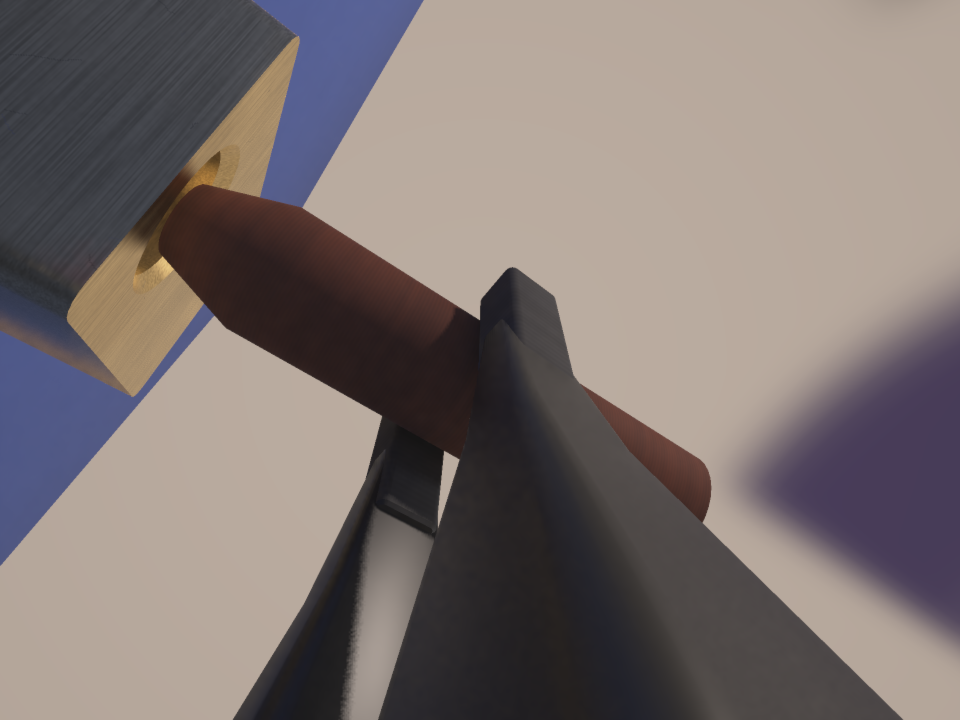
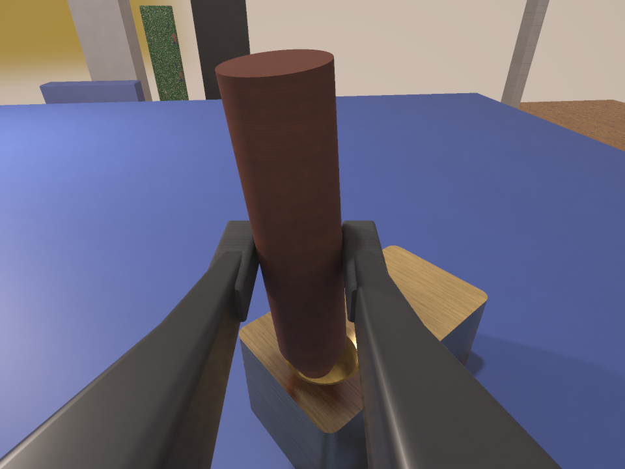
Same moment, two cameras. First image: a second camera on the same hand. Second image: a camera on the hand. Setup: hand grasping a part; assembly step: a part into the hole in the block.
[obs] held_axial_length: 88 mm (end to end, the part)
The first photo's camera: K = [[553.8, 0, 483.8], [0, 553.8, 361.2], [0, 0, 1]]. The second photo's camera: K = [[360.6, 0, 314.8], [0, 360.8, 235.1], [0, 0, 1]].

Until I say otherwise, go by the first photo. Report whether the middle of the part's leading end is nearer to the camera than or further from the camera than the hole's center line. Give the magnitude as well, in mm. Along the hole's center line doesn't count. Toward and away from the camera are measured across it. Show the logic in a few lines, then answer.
The first photo: leading end at (185, 220), hole at (189, 220)
The second photo: leading end at (315, 361), hole at (324, 349)
Let g be the gap along the axis, d the offset away from the first photo's camera, and s the offset downward in the first photo
s ≈ 0.4 mm
In the first photo it looks -0.4 mm out along the axis: 0.98 g + 0.2 d = -0.4
In the second photo it looks -3.7 mm out along the axis: 0.65 g + 0.67 d - 0.37 s = -3.7
Solving: g = 0.8 mm, d = -6.1 mm
Answer: 6.1 mm nearer
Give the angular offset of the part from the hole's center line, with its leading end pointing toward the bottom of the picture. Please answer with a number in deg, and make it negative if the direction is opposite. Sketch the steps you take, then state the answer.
Leading end at (185, 220)
30 mm back along its center line: (373, 332)
If it were straight, that would be at (369, 335)
The difference has a component of 4.3 px toward the top of the picture
At about 6.5 px/mm, that's 4.3 / 6.5 = 0.7 mm
Its rear end leans asin(0.7 / 30) = 1° that way, so its leading end points toward the bottom of the picture
Answer: +1
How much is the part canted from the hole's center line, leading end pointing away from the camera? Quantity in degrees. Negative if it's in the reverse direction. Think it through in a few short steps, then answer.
If it were straight, the part would be seen about 78° from end-on
It's seen about 72° from end-on
Its rear end leans 78 - 72 = 6° nearer to the camera, so its leading end points further from the camera
Answer: +6
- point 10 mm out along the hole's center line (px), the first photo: (251, 258)
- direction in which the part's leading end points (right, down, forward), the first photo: [-0.83, -0.51, -0.21]
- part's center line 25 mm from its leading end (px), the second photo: (308, 308)
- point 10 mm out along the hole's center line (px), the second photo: (324, 328)
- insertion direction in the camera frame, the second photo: [0.00, 0.85, 0.53]
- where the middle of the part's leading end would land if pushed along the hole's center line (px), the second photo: (315, 363)
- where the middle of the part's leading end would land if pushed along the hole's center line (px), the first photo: (179, 216)
